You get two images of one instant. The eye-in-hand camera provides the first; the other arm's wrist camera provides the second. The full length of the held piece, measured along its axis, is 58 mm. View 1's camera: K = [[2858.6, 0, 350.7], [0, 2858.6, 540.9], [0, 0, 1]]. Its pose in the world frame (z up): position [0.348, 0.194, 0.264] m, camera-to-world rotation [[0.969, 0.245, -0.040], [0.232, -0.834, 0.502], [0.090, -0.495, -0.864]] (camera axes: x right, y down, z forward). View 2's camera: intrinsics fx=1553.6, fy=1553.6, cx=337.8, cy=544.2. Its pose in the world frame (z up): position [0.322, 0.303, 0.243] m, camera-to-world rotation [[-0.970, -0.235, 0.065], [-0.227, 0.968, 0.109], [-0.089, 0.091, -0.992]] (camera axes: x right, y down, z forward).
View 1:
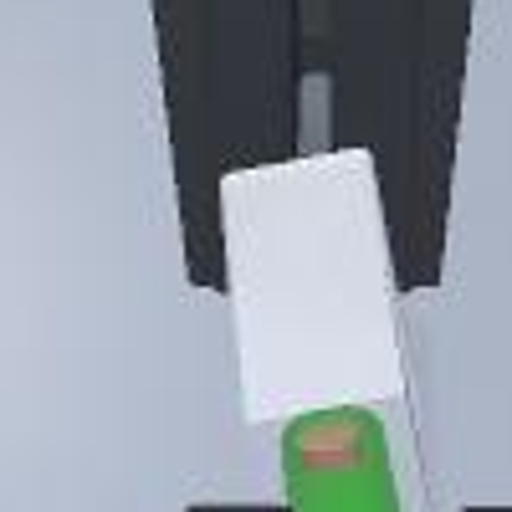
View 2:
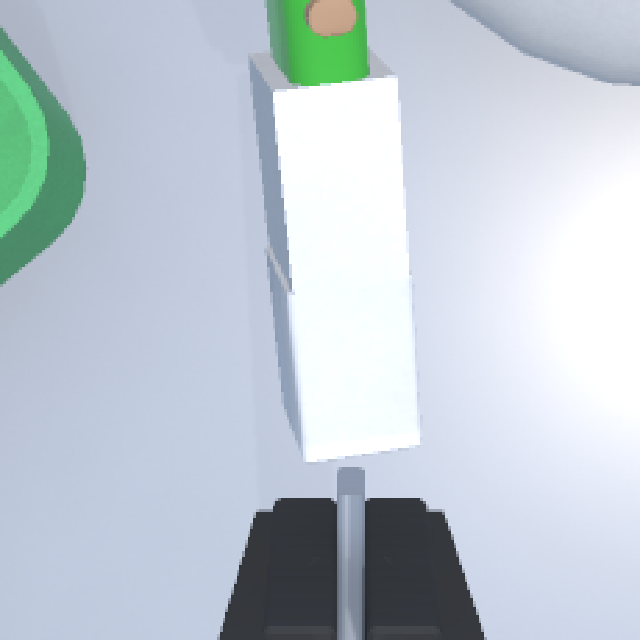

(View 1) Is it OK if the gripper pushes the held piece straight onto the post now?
Not yet. Swing the held piece's back end 4.9° to the left and 3.3° nearer to the camera, pivoting on its leading end. Twist it 10.4° clockwise, as seen from its back end. Shift the held piece 4.1 mm further from the camera. Then slide it straight on.

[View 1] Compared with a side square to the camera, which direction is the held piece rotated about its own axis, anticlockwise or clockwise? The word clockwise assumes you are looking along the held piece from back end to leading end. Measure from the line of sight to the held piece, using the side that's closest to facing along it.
Anticlockwise
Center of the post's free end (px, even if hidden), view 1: [312, 242]
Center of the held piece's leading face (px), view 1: [310, 241]
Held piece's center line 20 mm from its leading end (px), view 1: [332, 403]
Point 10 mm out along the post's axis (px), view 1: [309, 309]
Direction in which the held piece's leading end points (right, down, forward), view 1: [-0.08, -0.59, 0.81]
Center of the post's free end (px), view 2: [350, 481]
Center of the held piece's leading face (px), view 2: [350, 426]
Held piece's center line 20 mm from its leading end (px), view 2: [331, 203]
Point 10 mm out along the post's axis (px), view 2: [351, 384]
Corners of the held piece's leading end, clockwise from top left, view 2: [282, 405], [392, 389], [424, 447], [304, 466]
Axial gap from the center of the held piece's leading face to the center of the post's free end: 8.0 mm
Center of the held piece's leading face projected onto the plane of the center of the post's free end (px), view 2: [350, 504]
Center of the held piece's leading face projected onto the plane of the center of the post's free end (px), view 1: [312, 189]
